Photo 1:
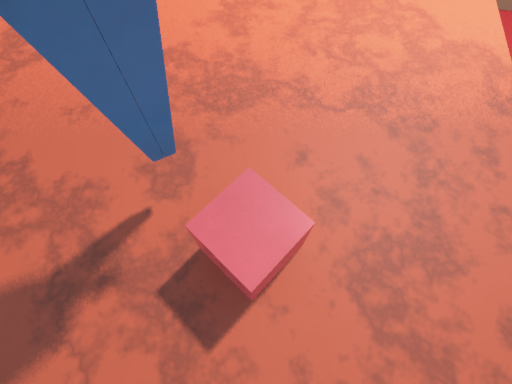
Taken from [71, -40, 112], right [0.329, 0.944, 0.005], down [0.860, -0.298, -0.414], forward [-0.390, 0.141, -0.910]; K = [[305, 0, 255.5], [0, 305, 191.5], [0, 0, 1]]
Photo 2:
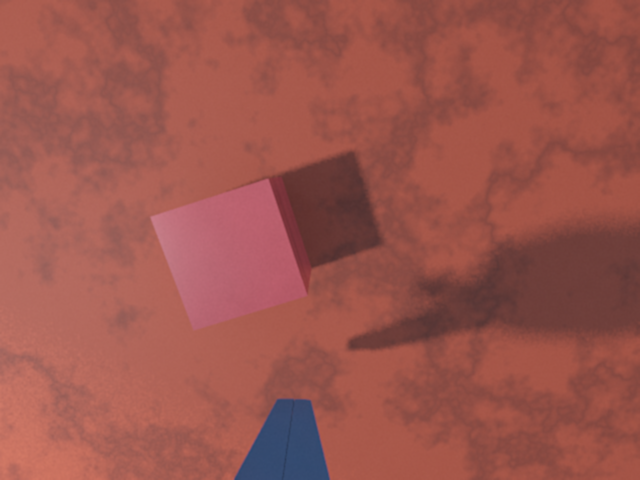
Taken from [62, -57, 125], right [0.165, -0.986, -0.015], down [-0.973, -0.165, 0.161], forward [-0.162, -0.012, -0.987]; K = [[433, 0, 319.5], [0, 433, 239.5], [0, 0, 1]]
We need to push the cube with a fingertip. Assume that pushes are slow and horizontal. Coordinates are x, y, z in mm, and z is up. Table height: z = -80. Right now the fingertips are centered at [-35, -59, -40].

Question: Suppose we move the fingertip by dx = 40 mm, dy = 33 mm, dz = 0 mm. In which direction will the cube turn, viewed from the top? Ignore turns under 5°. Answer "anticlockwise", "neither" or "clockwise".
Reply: clockwise

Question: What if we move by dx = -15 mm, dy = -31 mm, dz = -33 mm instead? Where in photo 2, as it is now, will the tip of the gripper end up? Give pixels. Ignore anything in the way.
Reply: [355, 406]

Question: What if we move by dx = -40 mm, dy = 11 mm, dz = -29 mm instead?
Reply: [264, 441]

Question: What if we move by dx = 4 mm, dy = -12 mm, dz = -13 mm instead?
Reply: [325, 382]

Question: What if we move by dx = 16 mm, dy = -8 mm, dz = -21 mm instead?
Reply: [321, 350]

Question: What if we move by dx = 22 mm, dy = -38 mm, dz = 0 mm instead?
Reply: [394, 368]
